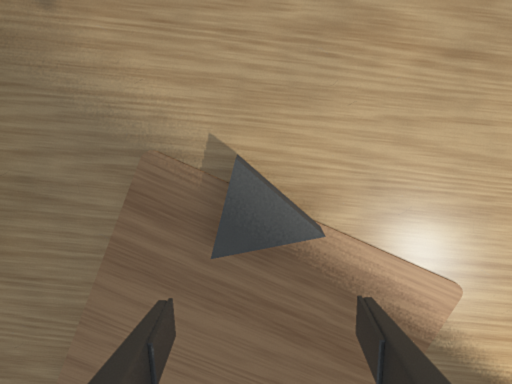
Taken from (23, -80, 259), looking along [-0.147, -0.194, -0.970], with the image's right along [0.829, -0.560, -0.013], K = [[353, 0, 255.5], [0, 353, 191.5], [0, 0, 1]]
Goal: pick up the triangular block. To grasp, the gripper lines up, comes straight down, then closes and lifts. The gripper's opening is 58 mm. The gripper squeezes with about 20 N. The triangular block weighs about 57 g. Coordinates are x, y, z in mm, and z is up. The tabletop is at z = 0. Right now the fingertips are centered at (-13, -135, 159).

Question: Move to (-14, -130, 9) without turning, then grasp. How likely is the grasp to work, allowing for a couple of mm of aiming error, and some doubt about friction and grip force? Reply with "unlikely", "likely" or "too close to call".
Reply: too close to call
